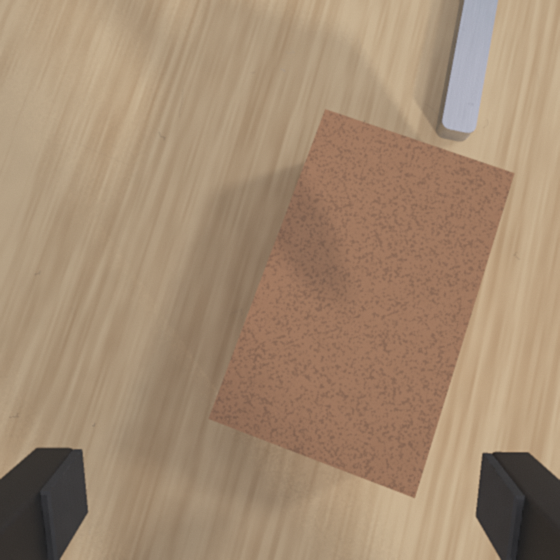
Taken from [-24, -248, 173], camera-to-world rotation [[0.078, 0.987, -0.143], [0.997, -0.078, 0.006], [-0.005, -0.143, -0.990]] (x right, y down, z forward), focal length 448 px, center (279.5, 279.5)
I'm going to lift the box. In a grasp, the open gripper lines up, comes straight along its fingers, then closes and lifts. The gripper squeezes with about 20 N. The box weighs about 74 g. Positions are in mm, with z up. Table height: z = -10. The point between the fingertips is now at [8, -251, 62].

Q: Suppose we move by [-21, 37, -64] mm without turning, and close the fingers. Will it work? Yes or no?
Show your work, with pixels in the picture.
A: Open fingertips: [254, 364] and [494, 366]
Their height above the table: 8 mm
Way in: a finger hits the box at [245, 433].
Answer: No

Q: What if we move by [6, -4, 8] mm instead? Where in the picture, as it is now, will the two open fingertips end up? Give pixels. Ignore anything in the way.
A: [51, 523] and [477, 528]

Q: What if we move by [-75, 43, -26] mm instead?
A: [252, 195] and [544, 196]
